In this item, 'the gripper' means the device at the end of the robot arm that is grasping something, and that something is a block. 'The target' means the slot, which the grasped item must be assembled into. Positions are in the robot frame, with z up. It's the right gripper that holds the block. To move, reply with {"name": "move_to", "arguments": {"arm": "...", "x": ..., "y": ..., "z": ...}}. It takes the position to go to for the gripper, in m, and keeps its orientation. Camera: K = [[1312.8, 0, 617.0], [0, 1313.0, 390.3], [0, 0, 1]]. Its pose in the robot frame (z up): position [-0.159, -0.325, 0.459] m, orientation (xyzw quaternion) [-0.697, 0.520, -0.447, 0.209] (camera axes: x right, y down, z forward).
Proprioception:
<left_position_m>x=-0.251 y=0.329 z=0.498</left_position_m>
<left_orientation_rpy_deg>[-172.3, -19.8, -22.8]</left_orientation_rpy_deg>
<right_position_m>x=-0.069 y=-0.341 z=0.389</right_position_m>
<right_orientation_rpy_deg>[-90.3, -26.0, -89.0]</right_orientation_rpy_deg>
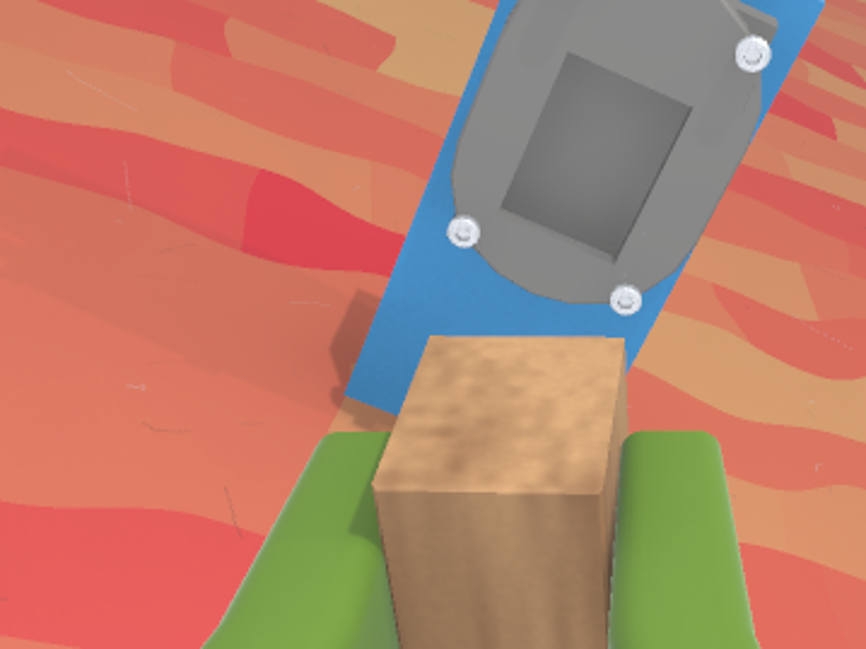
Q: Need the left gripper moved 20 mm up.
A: {"name": "move_to", "arguments": {"arm": "left", "x": -0.251, "y": 0.329, "z": 0.518}}
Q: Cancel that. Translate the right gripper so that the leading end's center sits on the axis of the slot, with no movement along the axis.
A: {"name": "move_to", "arguments": {"arm": "right", "x": -0.069, "y": -0.341, "z": 0.389}}
